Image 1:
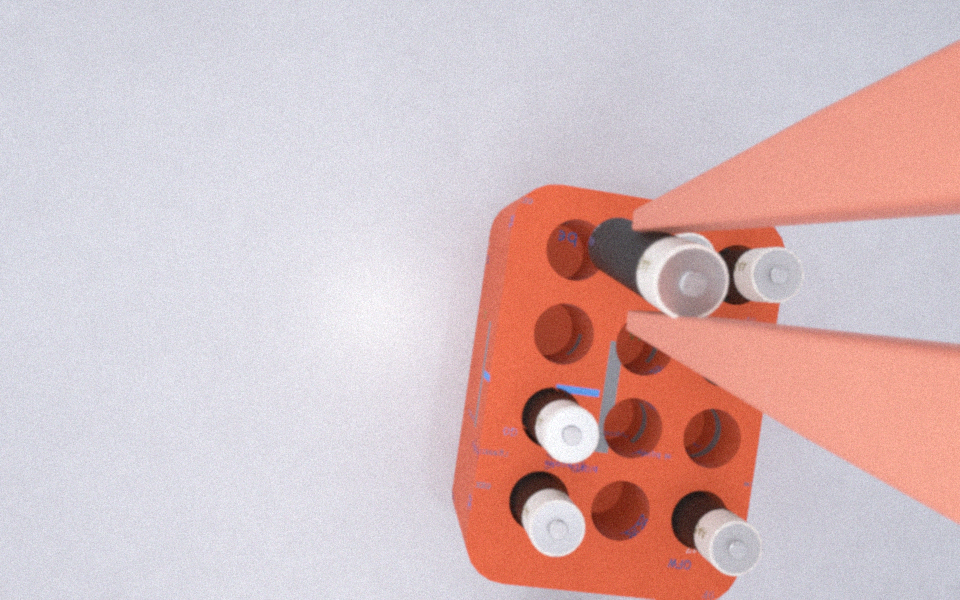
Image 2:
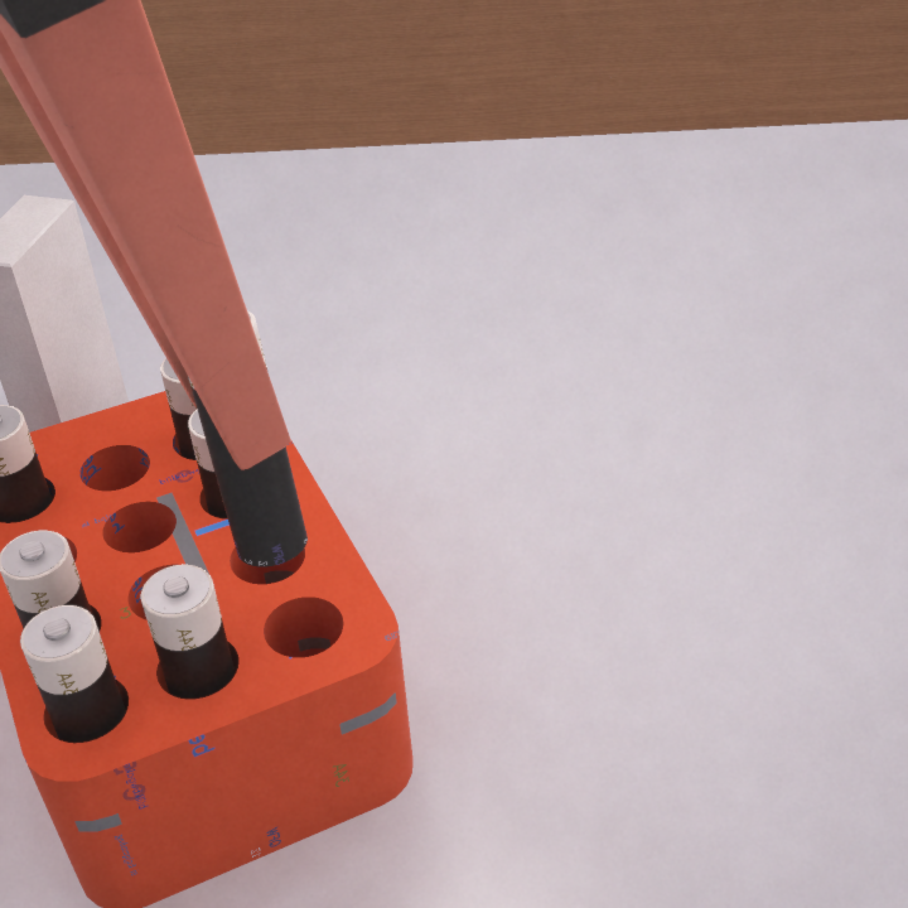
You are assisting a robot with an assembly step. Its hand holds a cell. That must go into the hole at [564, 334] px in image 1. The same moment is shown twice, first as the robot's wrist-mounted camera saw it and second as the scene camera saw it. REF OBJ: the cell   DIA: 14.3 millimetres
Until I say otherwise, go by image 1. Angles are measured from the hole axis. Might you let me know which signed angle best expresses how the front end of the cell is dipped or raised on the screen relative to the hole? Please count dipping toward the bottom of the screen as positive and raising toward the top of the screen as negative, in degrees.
-9.9°
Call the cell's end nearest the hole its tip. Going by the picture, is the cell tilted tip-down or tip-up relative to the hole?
tip-up
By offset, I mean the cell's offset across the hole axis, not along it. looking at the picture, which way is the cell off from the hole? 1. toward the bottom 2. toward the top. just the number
2
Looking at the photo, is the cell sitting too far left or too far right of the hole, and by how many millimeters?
Too far right, 6.9 mm
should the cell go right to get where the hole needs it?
no
